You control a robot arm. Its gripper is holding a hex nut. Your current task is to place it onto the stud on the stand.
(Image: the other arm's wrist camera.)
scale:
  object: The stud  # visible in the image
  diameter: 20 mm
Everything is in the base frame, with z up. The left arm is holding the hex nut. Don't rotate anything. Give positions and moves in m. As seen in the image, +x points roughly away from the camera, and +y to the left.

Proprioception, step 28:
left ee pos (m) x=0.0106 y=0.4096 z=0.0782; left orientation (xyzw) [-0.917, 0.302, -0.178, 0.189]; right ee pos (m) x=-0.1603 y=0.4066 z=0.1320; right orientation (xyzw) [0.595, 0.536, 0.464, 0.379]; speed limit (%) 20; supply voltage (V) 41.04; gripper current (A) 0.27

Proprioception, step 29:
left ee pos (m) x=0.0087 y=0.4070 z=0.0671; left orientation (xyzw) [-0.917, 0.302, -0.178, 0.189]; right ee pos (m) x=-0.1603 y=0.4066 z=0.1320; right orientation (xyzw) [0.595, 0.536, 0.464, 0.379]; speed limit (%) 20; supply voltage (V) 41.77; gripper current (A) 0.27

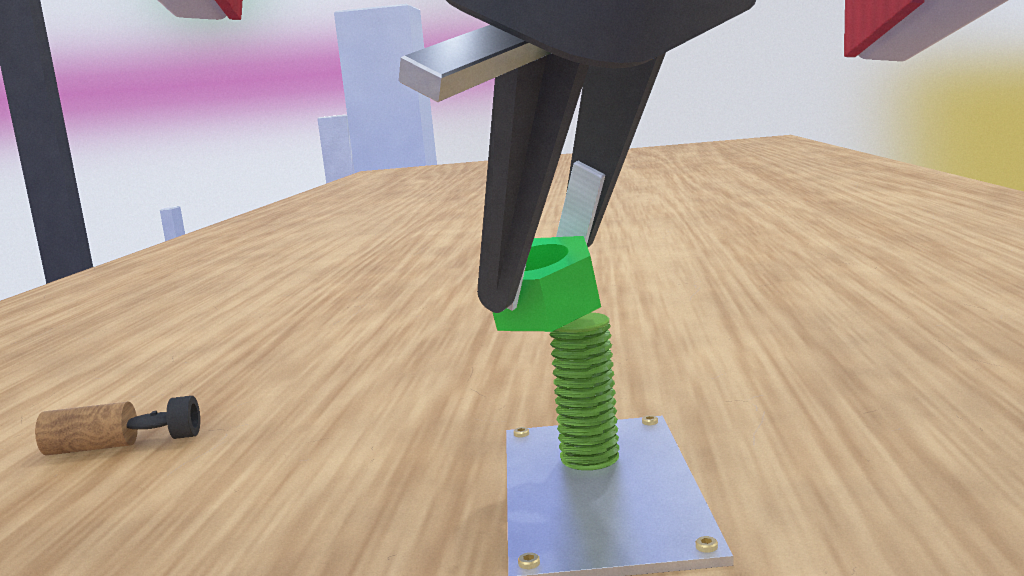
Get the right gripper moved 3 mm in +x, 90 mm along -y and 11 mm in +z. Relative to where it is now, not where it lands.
x=0.0030 y=-0.0900 z=0.0110
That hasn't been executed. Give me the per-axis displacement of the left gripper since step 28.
x=-0.0019 y=-0.0026 z=-0.0111
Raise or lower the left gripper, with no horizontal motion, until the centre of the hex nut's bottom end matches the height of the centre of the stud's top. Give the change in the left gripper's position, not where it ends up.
x=0.0000 y=0.0000 z=-0.0062
